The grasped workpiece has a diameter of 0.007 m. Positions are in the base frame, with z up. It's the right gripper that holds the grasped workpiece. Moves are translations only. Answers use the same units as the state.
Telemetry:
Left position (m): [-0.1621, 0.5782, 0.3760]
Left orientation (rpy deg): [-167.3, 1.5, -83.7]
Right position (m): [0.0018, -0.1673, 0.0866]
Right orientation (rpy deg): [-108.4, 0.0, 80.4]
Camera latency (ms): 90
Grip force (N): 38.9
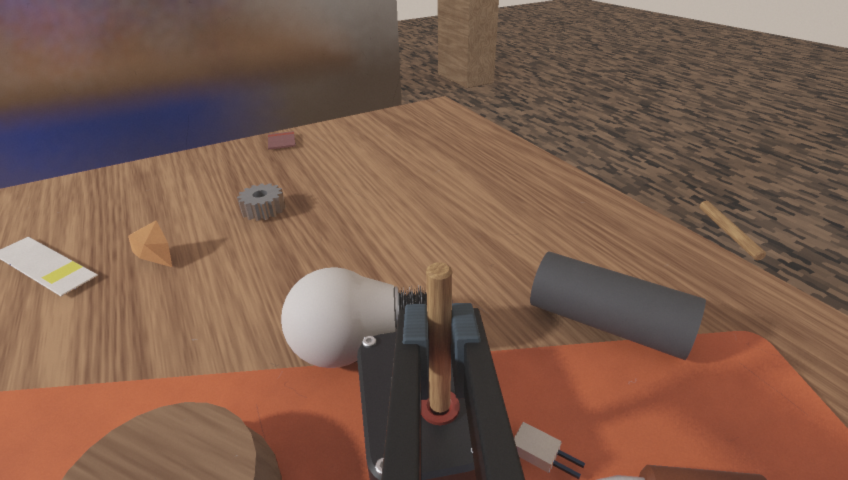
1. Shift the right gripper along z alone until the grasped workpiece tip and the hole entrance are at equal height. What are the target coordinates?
[0.0018, -0.1673, 0.0815]
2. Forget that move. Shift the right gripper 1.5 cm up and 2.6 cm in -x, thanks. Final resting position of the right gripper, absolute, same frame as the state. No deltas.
[-0.0242, -0.1673, 0.1016]
